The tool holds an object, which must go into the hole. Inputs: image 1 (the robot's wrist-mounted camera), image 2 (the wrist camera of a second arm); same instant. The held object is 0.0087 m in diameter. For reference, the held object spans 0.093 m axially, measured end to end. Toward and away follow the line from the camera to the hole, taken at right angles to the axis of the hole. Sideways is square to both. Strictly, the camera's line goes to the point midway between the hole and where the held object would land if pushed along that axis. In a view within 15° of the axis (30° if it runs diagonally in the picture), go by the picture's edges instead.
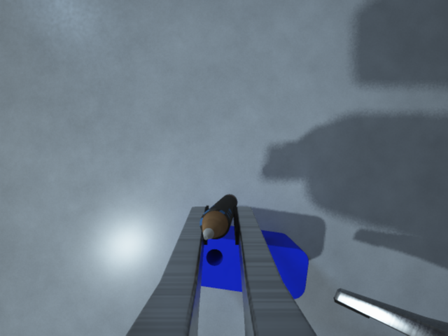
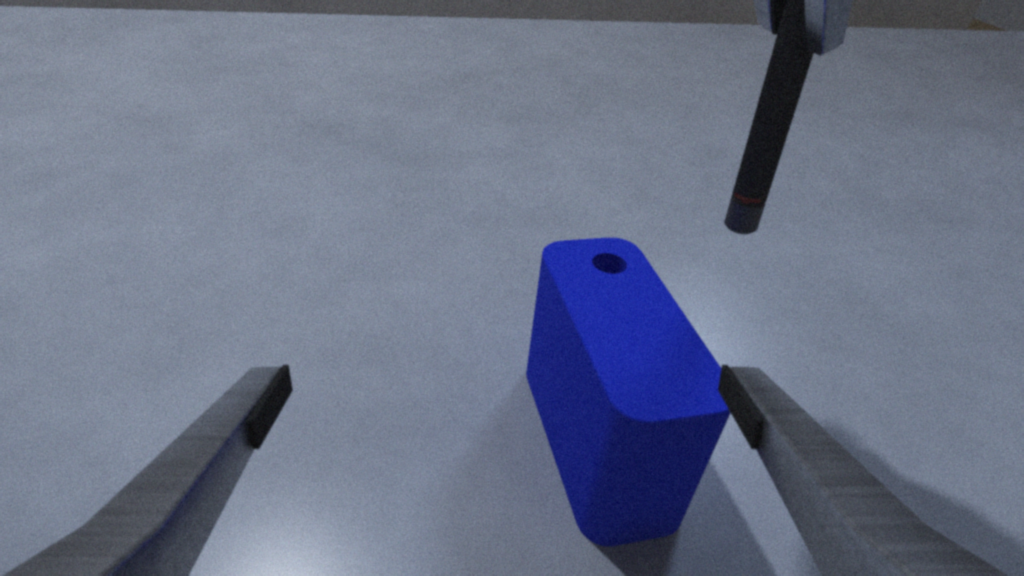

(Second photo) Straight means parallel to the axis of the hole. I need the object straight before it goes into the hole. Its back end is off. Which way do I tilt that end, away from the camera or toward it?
Toward the camera.
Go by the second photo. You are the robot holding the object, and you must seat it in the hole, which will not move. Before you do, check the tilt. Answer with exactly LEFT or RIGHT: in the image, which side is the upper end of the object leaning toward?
LEFT
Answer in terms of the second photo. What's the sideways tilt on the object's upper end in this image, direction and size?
Left, 2°
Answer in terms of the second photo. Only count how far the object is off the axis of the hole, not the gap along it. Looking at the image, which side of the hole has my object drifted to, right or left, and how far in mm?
Right, 30 mm
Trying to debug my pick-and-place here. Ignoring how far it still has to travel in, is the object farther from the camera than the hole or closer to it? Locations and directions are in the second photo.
Farther
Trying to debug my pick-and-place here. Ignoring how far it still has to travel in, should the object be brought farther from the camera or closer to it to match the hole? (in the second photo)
Closer
